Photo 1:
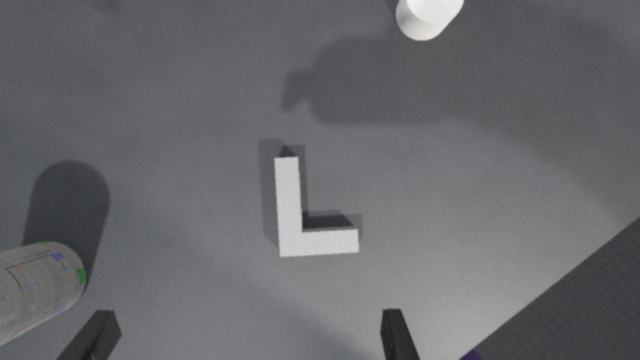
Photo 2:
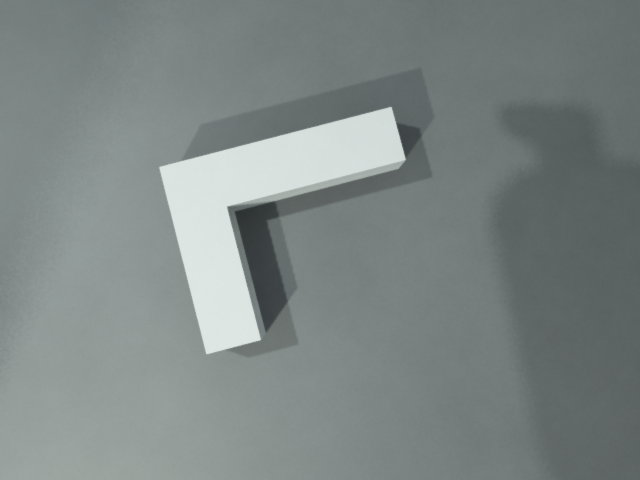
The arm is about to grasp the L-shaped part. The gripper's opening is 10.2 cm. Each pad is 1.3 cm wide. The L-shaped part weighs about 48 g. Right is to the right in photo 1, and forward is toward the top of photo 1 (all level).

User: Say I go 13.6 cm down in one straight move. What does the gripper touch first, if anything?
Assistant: Nothing
